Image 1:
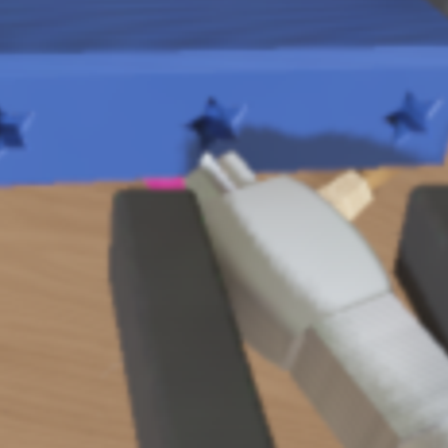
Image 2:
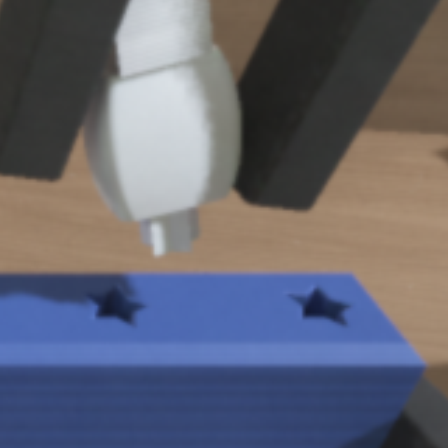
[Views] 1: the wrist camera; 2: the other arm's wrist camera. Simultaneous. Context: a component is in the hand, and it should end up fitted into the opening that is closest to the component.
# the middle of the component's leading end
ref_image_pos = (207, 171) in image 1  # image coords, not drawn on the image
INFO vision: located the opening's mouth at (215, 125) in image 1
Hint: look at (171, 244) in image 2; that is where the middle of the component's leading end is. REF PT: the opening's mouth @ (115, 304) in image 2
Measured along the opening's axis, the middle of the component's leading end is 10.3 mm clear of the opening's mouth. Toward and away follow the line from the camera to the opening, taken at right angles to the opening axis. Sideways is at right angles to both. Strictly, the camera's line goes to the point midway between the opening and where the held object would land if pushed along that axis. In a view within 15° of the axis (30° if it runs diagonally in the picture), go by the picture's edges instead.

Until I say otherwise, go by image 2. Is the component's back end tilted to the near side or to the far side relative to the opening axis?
Far side
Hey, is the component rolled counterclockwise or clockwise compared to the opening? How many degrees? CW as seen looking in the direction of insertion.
Counterclockwise, 4°
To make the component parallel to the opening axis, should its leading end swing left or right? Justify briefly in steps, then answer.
Leading end at (171, 244)
20 mm back along its center line: (156, 95)
If it were straight, that would be at (211, 102)
The difference has a component of 55.7 px left
At about 9.09 px/mm, that's 55.7 / 9.09 = 6.1 mm
Its back end leans asin(6.1 / 20) = 18° that way, so its leading end points right
So: Left
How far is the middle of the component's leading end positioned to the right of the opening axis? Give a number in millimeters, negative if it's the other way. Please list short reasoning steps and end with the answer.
Leading end at (171, 244), opening at (115, 304)
Gap along the axis ≈ 10.3 mm
Pushed straight in, it lands at (154, 305)
Its miss has a component of 37.3 px right
Scale that way ≈ 7.74 px/mm
Offset = 37.3 / 7.74 = 4.8 mm
So: 4.8
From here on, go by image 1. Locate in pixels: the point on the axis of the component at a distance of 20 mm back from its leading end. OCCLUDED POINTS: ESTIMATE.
(312, 300)
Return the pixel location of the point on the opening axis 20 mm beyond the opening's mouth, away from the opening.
(283, 219)
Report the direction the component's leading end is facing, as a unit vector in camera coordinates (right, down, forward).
[-0.42, -0.60, 0.68]
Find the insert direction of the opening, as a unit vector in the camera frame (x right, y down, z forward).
[-0.21, -0.46, 0.86]
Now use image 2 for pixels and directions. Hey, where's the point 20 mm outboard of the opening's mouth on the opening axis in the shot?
(146, 178)
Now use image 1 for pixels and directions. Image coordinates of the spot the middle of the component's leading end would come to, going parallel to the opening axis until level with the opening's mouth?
(177, 125)
